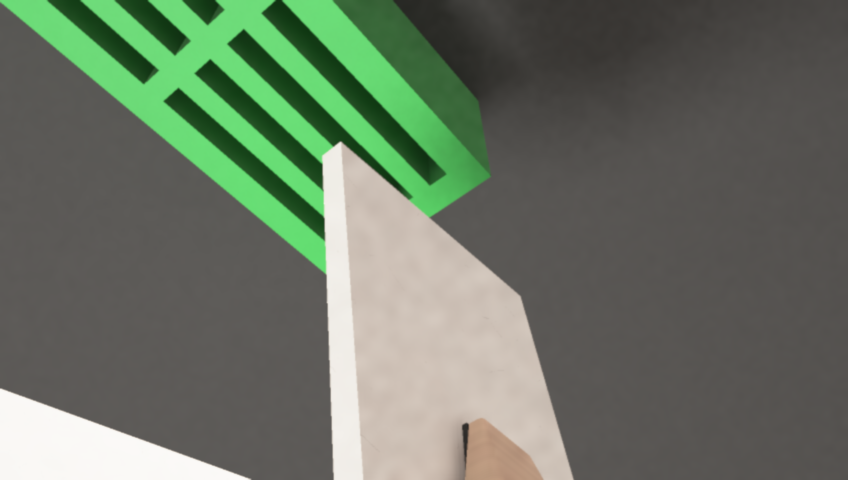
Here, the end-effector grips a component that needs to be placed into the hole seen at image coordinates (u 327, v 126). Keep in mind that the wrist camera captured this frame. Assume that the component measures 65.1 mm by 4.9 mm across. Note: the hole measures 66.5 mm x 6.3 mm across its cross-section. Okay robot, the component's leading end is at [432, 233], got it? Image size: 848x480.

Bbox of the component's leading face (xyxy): [322, 141, 520, 305]
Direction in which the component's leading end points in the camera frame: [-0.12, -0.69, 0.71]
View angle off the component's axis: 44 degrees
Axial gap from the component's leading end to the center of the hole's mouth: 47 mm
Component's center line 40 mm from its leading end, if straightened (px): [439, 367]
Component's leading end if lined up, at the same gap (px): [309, 231]
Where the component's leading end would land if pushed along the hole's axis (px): [427, 128]

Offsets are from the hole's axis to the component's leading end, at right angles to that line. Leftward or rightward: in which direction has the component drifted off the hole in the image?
Rightward

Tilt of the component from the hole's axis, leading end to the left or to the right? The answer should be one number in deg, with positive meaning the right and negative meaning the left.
-6

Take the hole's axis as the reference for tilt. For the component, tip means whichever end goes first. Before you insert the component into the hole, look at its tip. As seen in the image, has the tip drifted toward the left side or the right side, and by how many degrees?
The left side, 6 degrees

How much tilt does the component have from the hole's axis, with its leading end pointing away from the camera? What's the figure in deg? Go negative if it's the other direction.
-5
